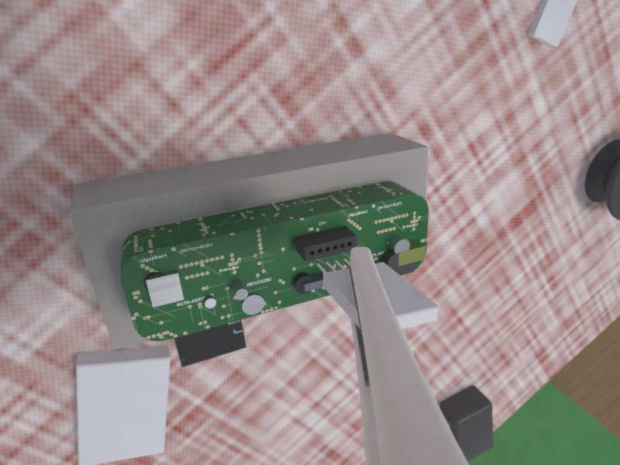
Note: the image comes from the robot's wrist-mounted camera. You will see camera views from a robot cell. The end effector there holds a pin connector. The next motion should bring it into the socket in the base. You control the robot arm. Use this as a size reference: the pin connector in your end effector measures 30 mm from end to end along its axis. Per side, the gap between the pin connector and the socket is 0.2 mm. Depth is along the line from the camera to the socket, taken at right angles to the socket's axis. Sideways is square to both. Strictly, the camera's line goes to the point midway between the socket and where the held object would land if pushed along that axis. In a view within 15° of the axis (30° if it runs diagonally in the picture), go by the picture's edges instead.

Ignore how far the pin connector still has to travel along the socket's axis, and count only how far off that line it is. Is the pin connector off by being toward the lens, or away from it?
Toward the lens, 9.8 mm.

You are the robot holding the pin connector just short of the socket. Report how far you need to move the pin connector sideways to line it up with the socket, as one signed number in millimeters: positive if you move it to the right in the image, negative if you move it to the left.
+0.7 mm

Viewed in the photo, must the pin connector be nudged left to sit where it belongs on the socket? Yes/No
No

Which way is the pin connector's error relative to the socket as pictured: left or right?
Left

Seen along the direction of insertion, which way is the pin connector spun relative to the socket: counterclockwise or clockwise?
It's spun clockwise.

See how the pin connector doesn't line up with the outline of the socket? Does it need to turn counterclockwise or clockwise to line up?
counterclockwise

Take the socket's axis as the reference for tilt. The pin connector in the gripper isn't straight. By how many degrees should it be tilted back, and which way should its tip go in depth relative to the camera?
2°, tip toward the camera
